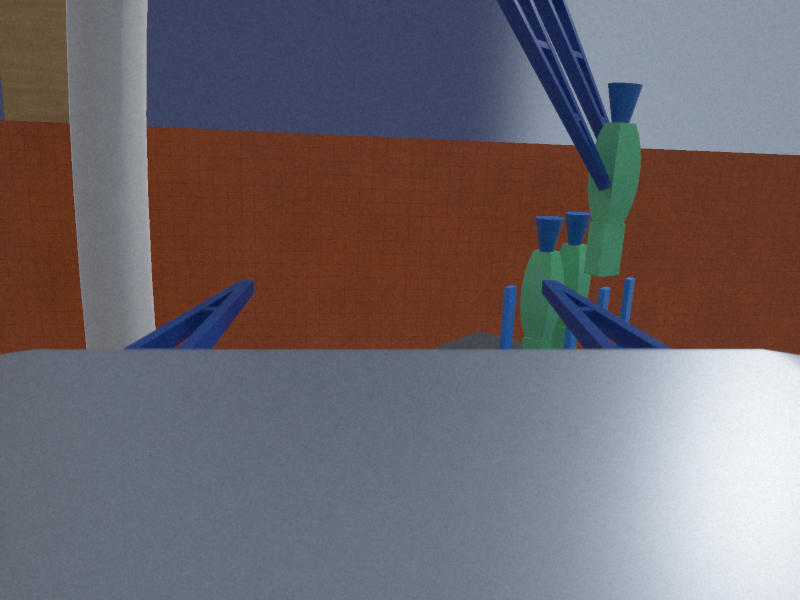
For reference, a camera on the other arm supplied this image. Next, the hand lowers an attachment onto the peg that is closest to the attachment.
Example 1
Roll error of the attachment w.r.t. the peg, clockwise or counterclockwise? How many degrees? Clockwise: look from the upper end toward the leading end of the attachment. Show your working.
Across its leading end, its midline runs from (593, 272) to (608, 276)
Matched to the peg, that would run from (591, 272) to (611, 275)
So it's rolled about 24° clockwise
=> clockwise, 24°

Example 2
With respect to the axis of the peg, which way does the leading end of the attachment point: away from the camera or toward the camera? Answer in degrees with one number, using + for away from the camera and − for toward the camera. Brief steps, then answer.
If it were straight, the attachment would be seen about 79° from end-on
It's seen about 80° from end-on
Its upper end leans 80 - 79 = 1° away from the camera, so its leading end points toward the camera
=> -1

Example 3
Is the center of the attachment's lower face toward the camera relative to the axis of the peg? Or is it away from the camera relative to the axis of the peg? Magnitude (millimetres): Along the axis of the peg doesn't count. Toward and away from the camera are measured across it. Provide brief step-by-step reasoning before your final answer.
Leading end at (601, 274), peg at (604, 288)
Gap along the axis ≈ 5.3 mm
Pushed straight on, it lands at (599, 286)
Its miss has a component of 1.1 px away from the camera
Scale that way ≈ 0.51 px/mm
Offset = 1.1 / 0.51 = 2.2 mm
=> away, 2.2 mm

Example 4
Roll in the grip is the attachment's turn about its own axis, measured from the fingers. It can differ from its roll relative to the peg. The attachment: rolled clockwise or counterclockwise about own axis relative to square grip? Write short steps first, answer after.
Across its leading end, its midline runs from (593, 272) to (608, 276)
Square in the fingers, that would run from (591, 272) to (611, 275)
So it's rolled about 24° clockwise
=> clockwise

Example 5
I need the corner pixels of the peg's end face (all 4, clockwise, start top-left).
(599, 288), (604, 286), (610, 287), (605, 289)

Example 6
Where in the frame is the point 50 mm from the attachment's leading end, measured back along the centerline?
(616, 149)

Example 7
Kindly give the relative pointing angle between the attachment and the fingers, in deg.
31°

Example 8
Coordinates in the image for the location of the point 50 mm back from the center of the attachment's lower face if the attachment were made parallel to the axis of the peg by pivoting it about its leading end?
(616, 149)

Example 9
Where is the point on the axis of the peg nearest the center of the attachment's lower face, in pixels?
(606, 275)
